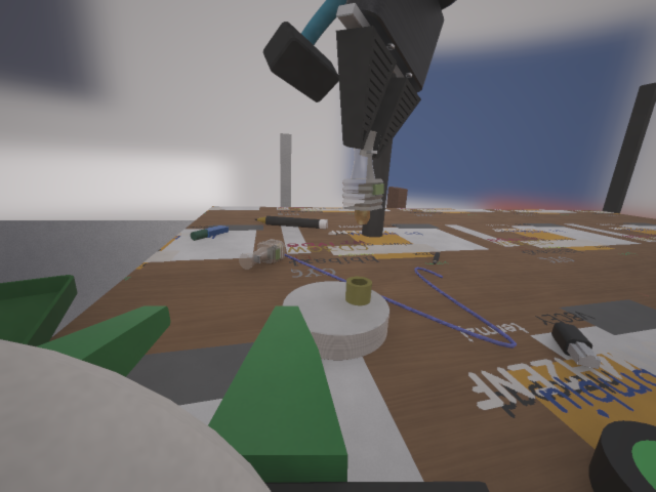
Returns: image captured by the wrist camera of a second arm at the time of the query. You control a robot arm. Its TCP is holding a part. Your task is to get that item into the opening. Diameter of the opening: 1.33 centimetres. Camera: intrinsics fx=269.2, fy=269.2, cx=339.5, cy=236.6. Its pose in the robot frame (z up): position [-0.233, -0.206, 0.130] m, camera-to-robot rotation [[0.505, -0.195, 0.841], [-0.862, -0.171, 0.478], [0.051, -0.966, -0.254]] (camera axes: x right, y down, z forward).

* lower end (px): (362, 223)
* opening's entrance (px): (359, 281)
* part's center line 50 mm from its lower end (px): (363, 158)
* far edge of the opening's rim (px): (359, 278)
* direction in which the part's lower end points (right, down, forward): [0.01, 0.97, 0.24]
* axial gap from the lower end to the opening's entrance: 45 mm
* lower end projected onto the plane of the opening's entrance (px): (358, 275)
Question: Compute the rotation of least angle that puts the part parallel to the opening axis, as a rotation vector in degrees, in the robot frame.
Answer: [3, 1, 0]
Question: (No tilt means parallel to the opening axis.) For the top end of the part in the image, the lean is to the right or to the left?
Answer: left
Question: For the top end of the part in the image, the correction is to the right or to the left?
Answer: right
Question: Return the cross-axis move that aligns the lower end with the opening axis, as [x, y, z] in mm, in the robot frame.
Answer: [-11.0, -6.2, 0.0]
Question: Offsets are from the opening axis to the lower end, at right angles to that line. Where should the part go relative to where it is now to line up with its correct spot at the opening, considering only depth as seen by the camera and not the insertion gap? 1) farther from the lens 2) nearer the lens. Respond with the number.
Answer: 2
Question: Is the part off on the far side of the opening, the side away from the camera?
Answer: Yes
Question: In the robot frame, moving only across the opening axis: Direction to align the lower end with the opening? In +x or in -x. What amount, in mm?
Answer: -x, 11 mm
